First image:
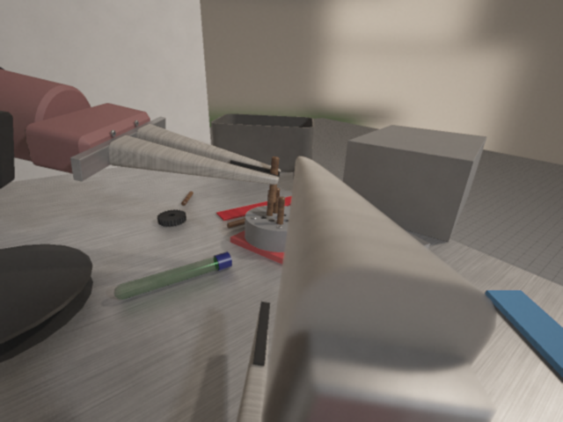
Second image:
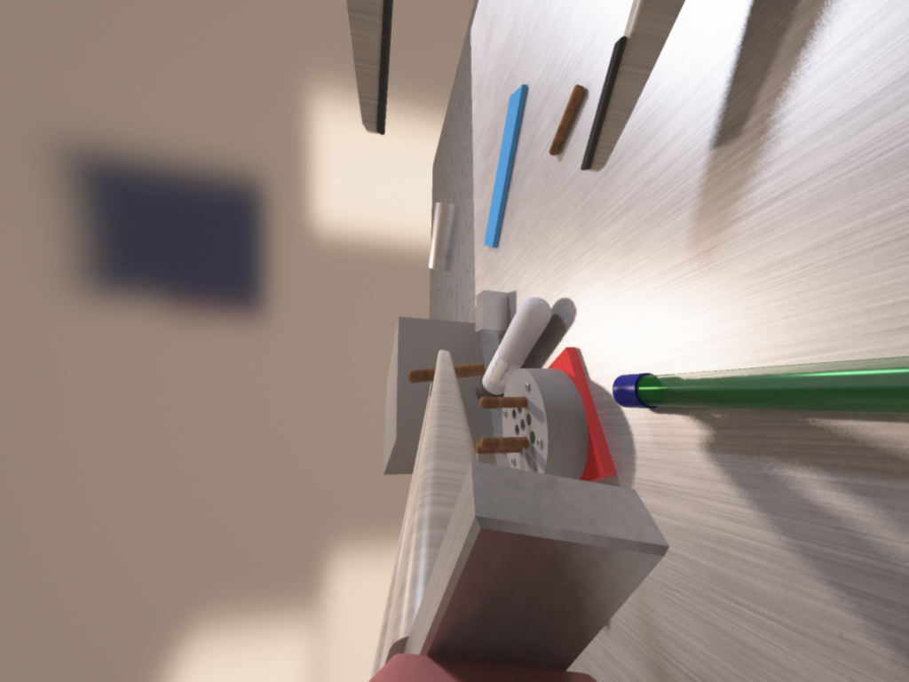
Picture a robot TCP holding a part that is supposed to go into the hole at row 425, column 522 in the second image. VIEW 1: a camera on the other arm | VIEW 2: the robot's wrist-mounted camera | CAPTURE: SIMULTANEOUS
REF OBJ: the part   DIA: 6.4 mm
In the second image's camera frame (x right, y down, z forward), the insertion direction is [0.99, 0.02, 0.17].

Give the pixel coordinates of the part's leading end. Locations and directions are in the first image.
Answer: (271, 202)

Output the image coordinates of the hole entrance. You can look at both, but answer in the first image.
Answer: (277, 217)

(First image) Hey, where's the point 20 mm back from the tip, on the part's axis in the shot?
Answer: (273, 178)

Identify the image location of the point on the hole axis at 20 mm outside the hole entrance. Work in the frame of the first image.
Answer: (278, 198)

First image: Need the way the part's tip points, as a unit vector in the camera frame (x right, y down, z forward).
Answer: [-0.09, 0.96, 0.25]

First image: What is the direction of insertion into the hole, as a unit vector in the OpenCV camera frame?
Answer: [-0.08, 0.92, 0.38]

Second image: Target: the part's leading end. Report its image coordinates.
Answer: (484, 369)

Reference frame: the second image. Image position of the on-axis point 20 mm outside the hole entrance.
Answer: (489, 425)

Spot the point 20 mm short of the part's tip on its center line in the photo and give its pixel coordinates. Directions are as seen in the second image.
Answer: (445, 373)

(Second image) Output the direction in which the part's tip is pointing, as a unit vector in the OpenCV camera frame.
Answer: [0.99, -0.09, 0.11]

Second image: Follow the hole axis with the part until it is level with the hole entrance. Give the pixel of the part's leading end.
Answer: (539, 369)

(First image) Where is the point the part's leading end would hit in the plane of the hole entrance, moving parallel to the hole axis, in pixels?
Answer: (269, 234)

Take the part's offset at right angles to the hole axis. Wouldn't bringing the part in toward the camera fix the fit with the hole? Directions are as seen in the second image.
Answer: No

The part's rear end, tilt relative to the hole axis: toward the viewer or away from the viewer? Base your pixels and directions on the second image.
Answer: away

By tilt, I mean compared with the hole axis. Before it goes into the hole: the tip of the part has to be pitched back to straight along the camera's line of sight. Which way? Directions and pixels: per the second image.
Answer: Away from the lens

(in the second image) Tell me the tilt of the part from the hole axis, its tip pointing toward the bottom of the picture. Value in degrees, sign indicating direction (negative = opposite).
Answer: -6

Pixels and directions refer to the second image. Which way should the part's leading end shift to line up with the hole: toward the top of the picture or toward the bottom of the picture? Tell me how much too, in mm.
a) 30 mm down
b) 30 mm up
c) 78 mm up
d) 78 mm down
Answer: a

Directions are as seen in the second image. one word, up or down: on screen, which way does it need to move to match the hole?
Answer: down
